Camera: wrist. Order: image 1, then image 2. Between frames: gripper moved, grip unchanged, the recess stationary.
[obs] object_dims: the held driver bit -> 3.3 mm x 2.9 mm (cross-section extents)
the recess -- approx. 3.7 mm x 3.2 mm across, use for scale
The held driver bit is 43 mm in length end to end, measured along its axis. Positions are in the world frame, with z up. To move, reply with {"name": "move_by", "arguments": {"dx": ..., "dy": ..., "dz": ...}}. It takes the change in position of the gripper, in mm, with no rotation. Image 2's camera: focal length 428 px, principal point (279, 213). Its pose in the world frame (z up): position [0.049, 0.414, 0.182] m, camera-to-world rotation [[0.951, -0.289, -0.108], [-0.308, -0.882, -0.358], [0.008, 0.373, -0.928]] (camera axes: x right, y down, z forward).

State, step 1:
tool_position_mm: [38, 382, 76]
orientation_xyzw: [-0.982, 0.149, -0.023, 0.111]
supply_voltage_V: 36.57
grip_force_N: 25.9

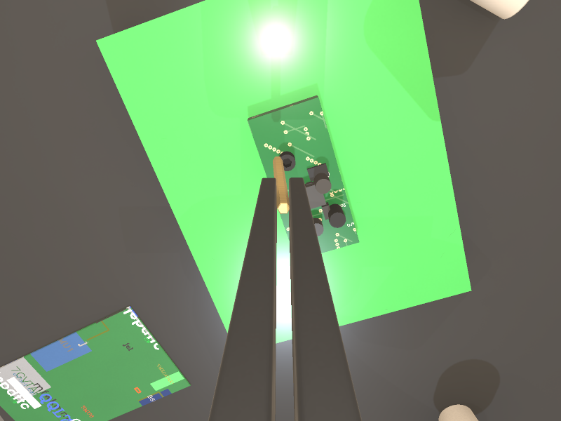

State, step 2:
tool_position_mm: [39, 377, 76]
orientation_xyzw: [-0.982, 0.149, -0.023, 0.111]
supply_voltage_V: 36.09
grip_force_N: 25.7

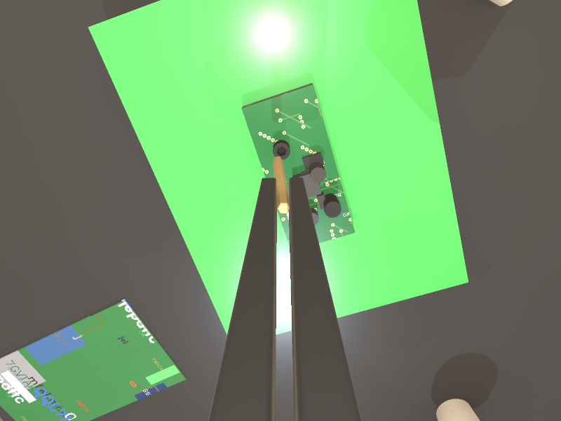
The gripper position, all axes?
[39, 377, 76]
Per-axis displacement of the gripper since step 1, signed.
[1, -5, 0]
